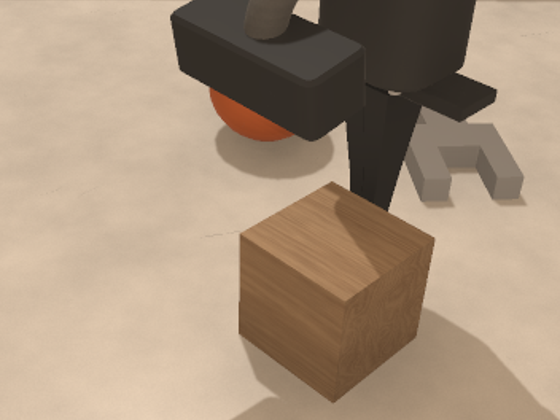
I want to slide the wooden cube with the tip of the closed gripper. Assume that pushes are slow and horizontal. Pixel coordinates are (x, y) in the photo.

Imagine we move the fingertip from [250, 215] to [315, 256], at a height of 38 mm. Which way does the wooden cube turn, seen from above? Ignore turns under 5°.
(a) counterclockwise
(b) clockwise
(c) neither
c
